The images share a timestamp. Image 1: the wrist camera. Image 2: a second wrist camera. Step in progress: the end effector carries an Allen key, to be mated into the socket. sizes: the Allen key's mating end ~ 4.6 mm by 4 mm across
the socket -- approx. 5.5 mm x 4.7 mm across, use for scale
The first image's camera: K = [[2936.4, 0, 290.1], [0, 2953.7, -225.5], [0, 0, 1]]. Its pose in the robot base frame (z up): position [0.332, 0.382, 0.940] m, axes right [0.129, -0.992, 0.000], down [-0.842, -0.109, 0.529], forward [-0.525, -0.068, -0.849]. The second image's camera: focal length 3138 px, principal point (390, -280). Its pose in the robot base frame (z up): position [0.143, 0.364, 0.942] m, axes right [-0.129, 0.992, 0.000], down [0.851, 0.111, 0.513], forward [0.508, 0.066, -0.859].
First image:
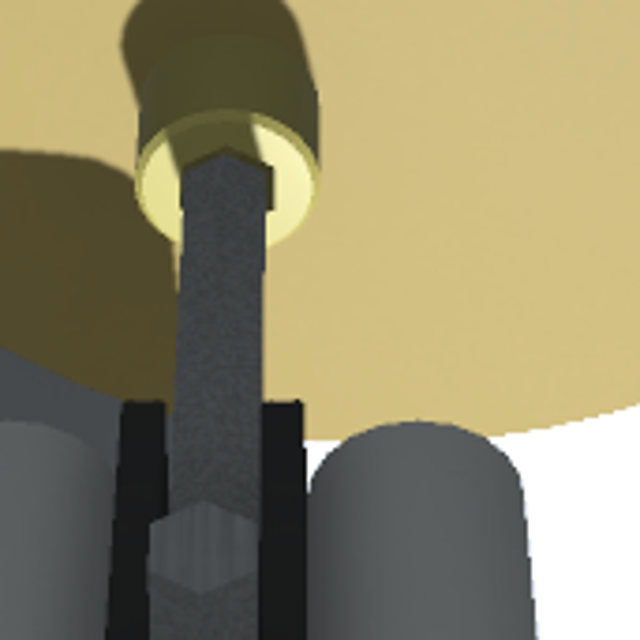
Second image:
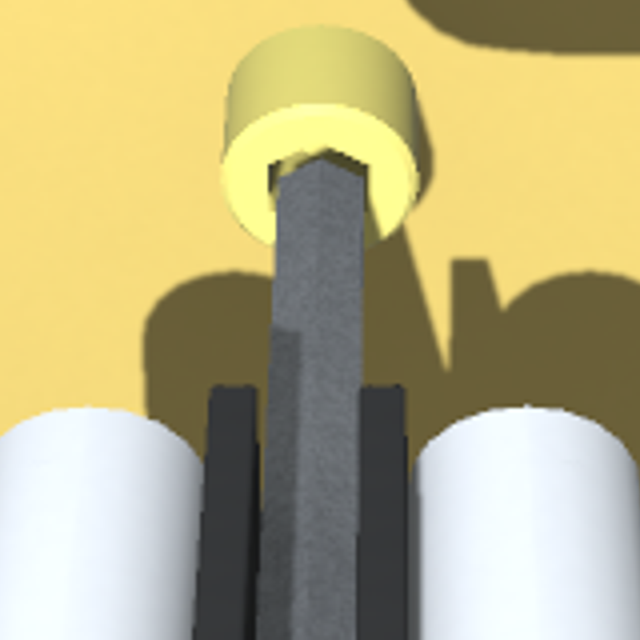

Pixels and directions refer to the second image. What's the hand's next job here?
It's lined up and straight, so push it straight in.
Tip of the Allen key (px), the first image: (225, 187)
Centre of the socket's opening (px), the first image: (227, 188)
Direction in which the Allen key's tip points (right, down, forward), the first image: [0.00, -0.52, 0.85]
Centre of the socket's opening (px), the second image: (319, 187)
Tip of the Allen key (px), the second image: (321, 193)
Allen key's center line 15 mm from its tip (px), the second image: (314, 419)
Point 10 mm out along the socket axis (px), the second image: (314, 332)
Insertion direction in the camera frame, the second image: [0.00, -0.51, 0.86]
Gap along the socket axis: 0.2 mm
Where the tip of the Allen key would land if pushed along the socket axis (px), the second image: (321, 191)
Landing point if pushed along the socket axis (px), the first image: (225, 185)
